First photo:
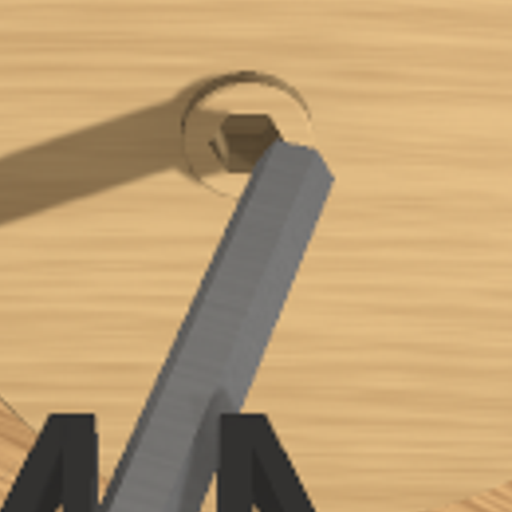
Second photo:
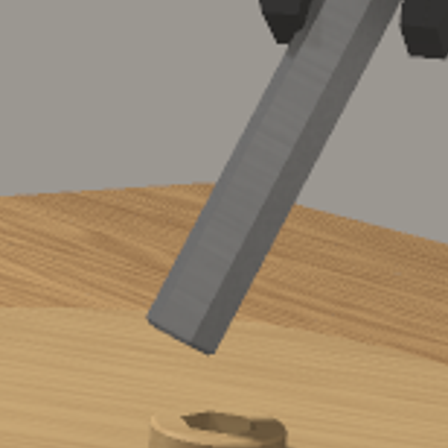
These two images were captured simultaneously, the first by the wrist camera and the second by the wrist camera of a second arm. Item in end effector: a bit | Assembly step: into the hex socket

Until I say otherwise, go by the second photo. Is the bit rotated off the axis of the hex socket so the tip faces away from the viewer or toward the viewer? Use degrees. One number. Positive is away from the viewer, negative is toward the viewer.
-11.9

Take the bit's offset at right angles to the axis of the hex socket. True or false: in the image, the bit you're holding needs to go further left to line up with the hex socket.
False

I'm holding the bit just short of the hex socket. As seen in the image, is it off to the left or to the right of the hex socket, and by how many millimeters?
To the left, 4.8 mm

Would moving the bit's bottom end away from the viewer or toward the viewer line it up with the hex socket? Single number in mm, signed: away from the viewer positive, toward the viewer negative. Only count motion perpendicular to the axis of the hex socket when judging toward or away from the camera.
0.7

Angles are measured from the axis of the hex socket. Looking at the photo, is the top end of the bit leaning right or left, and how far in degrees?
Right, 23.2°

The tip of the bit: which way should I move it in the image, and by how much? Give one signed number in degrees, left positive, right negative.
-23.2°
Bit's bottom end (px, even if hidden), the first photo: [297, 166]
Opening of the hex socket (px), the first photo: [247, 144]
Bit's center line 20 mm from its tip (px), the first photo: [232, 315]
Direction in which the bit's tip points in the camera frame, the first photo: [0.35, -0.82, 0.45]
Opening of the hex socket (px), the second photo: [219, 422]
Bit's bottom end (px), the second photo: [177, 339]
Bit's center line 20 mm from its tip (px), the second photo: [272, 160]
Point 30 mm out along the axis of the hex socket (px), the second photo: [245, 125]
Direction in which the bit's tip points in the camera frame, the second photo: [-0.47, 0.88, 0.03]
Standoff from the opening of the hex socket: 8.4 mm
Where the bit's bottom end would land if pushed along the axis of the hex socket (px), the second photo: [171, 420]
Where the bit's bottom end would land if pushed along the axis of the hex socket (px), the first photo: [291, 128]
